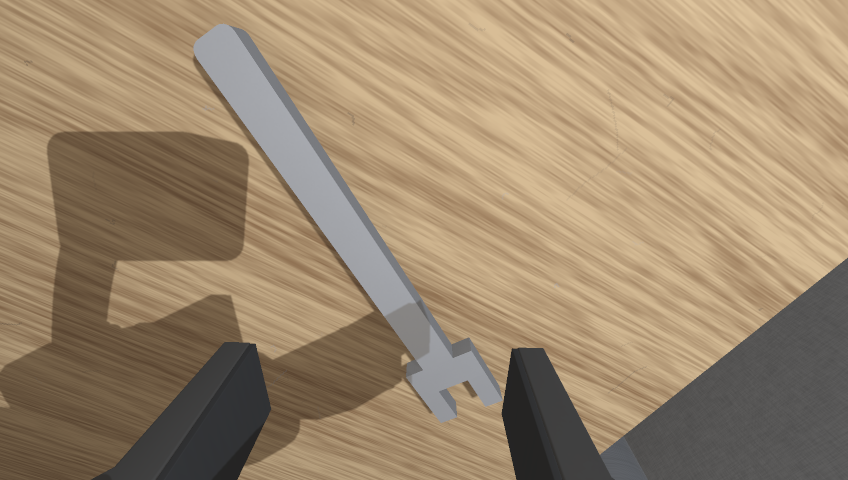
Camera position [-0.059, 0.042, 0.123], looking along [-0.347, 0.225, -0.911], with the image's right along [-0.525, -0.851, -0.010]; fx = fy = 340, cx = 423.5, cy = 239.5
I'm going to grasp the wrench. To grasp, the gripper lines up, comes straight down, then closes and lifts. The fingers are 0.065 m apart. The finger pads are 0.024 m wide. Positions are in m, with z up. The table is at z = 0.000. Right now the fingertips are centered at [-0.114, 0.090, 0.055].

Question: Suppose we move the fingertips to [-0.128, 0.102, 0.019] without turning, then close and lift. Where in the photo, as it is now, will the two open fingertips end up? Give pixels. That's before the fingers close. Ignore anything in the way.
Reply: [307, 339] and [474, 342]

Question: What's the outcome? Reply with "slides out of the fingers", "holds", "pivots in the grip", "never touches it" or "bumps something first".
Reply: never touches it
